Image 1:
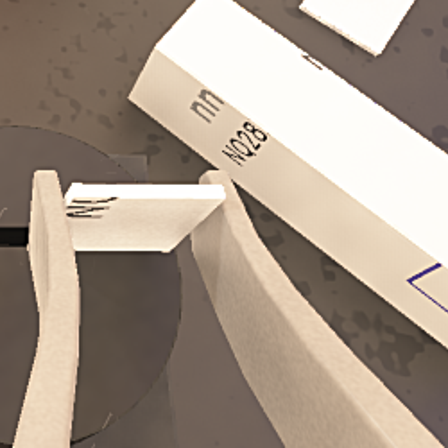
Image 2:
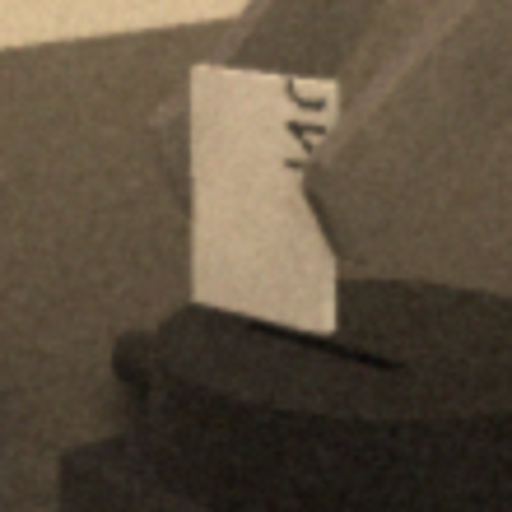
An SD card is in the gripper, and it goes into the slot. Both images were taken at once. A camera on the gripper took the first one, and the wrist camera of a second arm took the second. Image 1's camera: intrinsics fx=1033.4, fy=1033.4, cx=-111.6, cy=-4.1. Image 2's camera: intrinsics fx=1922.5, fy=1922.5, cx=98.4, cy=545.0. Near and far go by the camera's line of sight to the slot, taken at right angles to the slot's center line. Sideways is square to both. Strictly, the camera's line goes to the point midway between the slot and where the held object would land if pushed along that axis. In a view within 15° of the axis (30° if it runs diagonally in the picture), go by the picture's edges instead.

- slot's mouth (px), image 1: (35, 237)
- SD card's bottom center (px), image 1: (103, 245)
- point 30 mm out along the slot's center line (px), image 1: (59, 185)
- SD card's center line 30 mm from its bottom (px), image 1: (146, 194)
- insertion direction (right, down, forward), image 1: [0.00, 0.48, 0.88]
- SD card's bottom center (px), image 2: (261, 317)
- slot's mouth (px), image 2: (322, 345)
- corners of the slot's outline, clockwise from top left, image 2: (241, 326), (261, 320), (408, 365), (388, 372)
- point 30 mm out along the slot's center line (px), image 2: (332, 112)
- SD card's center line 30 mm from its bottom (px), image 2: (262, 90)
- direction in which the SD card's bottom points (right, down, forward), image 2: [0.03, 0.92, 0.38]
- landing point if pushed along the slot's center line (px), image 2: (261, 321)
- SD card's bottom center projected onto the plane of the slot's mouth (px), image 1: (103, 246)
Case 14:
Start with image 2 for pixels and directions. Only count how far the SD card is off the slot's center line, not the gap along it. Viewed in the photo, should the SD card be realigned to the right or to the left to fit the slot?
Right
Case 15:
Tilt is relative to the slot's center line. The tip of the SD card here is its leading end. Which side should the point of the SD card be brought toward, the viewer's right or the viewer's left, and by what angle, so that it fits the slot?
The viewer's left, 2°
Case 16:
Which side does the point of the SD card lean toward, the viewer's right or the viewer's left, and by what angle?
The viewer's right, 2°
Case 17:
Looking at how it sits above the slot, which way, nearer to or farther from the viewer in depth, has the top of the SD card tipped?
Away from the viewer
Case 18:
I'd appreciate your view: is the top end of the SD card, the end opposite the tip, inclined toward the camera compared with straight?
No
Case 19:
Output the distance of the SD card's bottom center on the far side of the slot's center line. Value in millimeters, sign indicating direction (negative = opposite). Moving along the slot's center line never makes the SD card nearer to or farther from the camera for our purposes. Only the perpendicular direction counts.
10
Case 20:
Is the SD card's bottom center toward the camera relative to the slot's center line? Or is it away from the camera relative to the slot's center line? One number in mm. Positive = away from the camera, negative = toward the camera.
10
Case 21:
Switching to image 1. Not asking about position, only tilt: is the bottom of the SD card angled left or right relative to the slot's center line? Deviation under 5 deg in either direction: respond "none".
none
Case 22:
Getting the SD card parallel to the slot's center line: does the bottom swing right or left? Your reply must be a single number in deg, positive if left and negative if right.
-2
